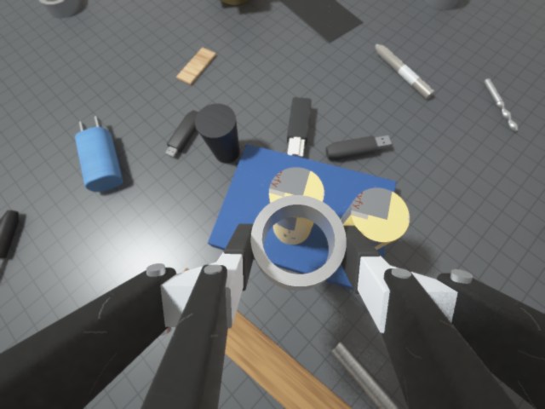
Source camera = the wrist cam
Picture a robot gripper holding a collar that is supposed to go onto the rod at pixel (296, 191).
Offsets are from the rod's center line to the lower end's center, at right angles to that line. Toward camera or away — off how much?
26 mm toward the camera.

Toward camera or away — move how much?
26 mm away from the camera.

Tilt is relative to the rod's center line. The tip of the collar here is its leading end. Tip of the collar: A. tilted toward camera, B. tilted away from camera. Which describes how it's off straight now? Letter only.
A

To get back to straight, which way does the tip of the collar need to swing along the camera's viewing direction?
Away from the camera

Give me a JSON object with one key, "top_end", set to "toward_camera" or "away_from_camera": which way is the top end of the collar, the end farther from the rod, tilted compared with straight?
{"top_end": "away_from_camera"}
